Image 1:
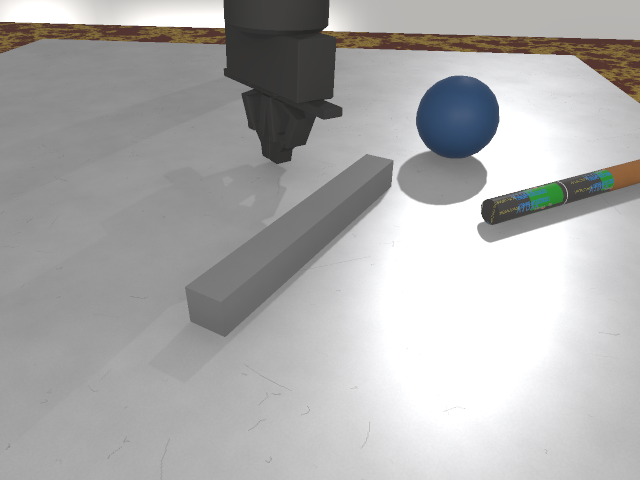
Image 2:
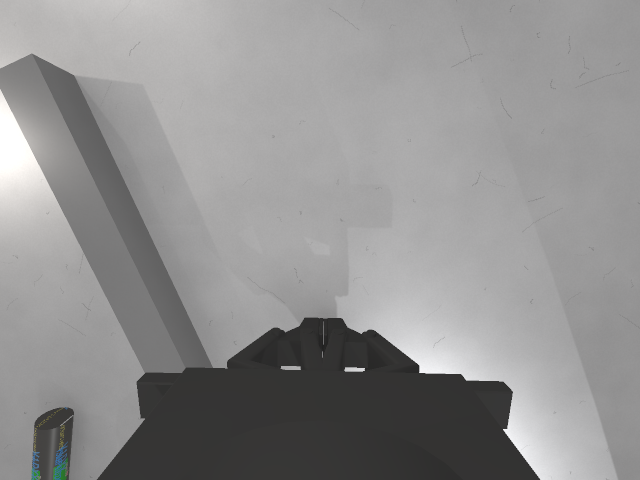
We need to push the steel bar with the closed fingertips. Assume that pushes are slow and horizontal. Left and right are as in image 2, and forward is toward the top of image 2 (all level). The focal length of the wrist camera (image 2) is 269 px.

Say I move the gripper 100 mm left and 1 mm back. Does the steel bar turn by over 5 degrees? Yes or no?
Yes

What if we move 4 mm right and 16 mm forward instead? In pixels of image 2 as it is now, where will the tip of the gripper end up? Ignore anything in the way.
(330, 299)
